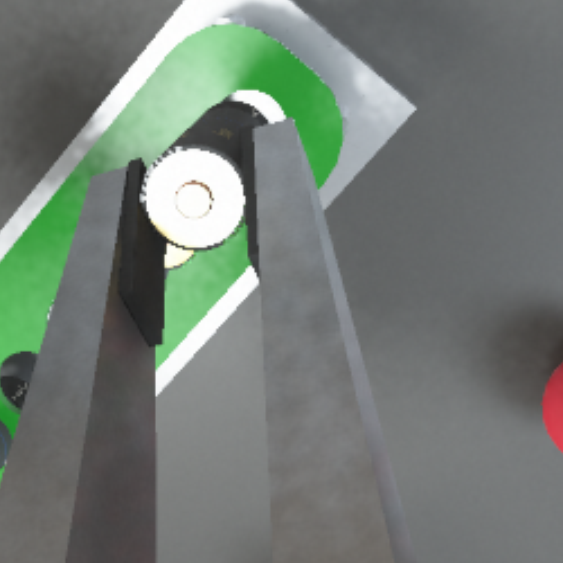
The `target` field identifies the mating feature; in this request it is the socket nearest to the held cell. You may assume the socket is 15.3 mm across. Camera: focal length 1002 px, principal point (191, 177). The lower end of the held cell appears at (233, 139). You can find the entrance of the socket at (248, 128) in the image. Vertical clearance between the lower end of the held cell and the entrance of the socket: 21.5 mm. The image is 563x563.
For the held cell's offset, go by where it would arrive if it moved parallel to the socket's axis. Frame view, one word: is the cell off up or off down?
up

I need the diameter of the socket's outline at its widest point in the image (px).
77

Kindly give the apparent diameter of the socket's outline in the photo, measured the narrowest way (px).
75

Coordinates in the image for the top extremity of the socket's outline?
(248, 89)

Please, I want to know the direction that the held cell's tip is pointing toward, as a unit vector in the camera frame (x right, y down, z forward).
[0.14, -0.19, 0.97]

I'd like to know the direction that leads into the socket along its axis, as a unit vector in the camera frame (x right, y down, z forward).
[0.16, -0.19, 0.97]

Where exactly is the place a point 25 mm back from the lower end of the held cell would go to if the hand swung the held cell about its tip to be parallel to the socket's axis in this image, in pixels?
(214, 165)

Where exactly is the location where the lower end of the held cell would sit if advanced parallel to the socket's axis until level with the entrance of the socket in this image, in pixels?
(246, 122)
